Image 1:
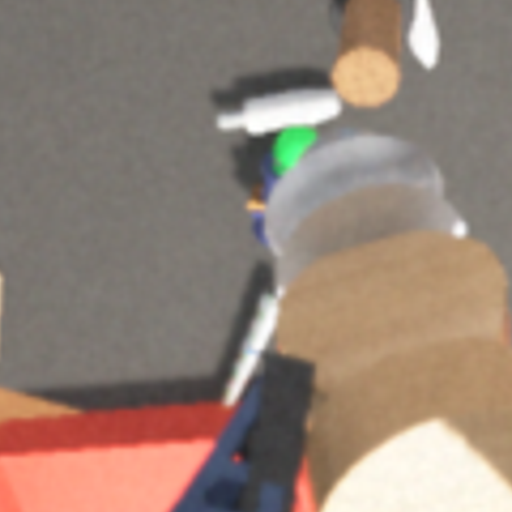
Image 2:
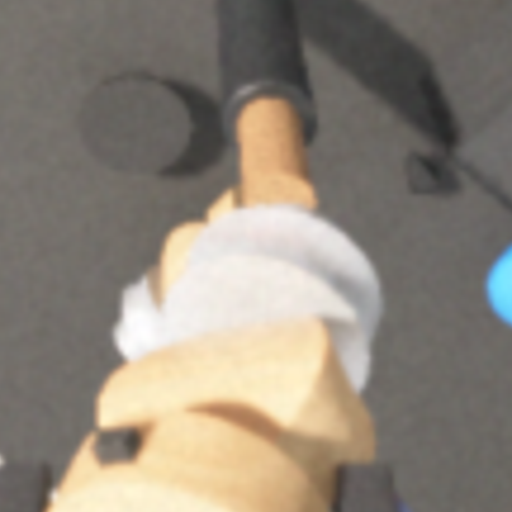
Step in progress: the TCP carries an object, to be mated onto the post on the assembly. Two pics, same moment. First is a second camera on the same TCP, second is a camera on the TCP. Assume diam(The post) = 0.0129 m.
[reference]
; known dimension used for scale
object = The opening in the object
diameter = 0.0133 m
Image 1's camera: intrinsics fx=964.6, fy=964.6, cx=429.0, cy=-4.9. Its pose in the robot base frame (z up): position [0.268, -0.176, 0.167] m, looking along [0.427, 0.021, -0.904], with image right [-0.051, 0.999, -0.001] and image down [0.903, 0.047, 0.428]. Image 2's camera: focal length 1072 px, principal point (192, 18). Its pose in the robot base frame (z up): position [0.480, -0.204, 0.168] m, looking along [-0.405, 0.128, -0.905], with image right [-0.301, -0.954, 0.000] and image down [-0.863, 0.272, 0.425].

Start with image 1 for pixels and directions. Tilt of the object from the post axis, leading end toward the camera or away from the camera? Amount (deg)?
3 deg toward

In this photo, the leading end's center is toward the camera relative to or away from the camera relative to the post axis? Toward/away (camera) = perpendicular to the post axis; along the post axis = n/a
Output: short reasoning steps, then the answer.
Image 1: leading end at (341, 167), post at (365, 77)
Image 2: leading end at (296, 248), post at (279, 204)
Let g be the gap along the axis, d the offset away from image 1's camera, and s the offset to the right in image 1
s ≈ -2.3 mm
In image 1 it looks 16.4 mm out along the axis: 0.51 g + 0.86 d + 0.01 s = 16.4
In image 2 it looks 7.4 mm out along the axis: 0.58 g - 0.81 d + 0.06 s = 7.4
Solving: g = 21.7 mm, d = 6.2 mm
Answer: Away

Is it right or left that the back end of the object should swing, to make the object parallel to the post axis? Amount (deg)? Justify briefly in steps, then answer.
Leading end at (341, 167)
50 mm back along its center line: (417, 399)
If it were straight, that would be at (310, 387)
The difference has a component of 108.1 px right
At about 7.37 px/mm, that's 108.1 / 7.37 = 14.7 mm
Its back end leans asin(14.7 / 50) = 17° that way, so its leading end points left
Answer: 17 deg left

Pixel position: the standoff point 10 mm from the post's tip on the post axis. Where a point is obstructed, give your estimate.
(362, 104)

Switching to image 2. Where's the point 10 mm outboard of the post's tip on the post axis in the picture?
(284, 236)

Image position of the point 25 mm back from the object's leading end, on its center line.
(259, 351)

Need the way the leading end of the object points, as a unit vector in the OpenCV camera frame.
[0.30, -0.42, 0.86]

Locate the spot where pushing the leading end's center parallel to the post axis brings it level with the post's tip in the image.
(286, 174)

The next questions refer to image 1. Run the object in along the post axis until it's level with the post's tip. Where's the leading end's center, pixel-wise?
(350, 103)

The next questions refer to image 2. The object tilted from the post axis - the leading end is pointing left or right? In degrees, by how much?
17 deg right

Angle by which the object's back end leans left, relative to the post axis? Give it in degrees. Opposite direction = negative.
+17
